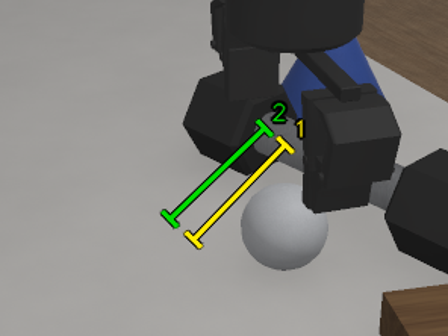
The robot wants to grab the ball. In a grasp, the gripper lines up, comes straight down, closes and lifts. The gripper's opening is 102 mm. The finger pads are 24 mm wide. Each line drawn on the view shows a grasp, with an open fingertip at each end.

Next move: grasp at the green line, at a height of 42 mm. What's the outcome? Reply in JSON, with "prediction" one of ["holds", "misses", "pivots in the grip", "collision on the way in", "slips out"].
{"prediction": "misses"}
